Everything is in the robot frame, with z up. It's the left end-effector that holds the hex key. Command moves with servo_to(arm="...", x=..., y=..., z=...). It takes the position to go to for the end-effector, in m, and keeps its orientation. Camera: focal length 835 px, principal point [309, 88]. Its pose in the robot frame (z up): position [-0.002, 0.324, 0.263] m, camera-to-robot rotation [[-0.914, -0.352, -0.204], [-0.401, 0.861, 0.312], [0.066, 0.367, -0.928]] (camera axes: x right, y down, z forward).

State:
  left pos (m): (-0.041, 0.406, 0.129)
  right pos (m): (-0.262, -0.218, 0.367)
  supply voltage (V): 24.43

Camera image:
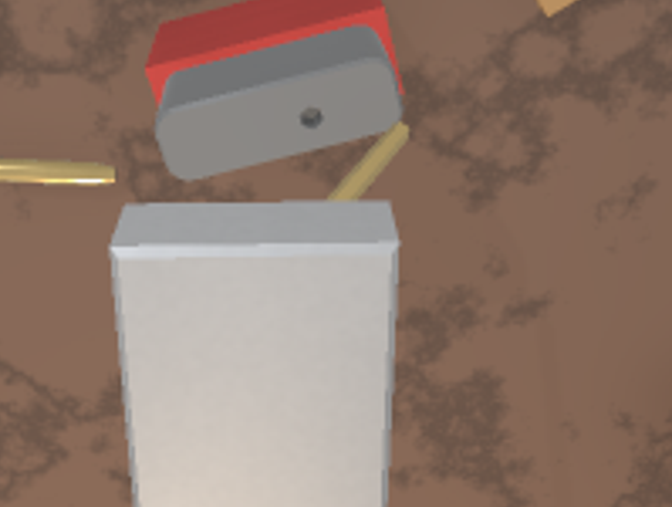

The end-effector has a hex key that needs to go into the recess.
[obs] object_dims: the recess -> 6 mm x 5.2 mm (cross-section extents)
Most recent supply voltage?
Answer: 24.43 V

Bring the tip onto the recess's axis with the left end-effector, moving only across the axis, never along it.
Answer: servo_to(arm="left", x=-0.022, y=0.415, z=0.129)

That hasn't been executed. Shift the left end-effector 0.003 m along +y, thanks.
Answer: servo_to(arm="left", x=-0.041, y=0.409, z=0.129)
